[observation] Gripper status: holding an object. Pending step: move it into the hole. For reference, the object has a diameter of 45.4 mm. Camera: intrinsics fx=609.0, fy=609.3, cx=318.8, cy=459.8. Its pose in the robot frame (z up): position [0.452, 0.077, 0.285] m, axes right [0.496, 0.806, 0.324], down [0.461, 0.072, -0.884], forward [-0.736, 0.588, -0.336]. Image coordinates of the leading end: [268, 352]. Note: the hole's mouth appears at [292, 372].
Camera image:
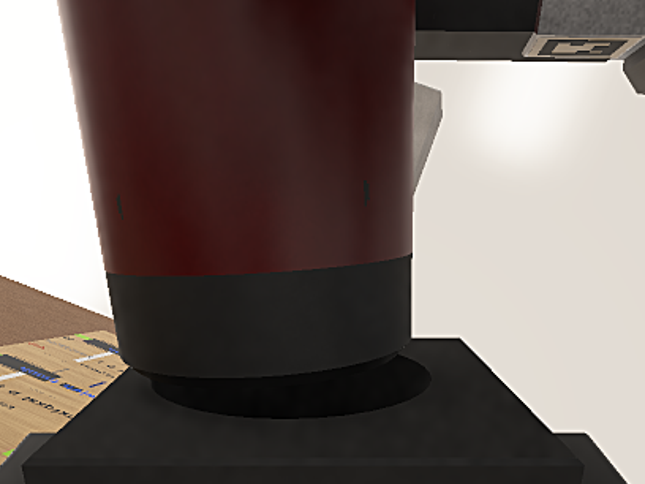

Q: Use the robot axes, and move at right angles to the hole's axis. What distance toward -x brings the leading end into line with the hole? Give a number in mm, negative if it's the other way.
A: 3
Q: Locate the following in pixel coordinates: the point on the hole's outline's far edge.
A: [289, 342]
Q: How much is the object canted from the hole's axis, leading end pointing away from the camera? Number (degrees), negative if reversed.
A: -1
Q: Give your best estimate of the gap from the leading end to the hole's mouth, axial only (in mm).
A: 5 mm
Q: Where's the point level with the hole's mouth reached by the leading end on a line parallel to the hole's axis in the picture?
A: [269, 381]
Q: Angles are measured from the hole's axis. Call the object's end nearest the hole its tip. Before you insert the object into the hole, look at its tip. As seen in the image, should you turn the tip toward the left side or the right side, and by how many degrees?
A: The left side, 3 degrees
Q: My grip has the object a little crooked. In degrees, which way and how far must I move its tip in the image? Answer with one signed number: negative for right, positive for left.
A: 3°
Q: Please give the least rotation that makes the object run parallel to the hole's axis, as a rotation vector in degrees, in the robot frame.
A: [-2, 2, 0]
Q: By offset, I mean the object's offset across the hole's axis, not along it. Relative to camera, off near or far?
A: Near
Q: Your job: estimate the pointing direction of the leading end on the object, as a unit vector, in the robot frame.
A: [0.16, 0.33, -0.93]
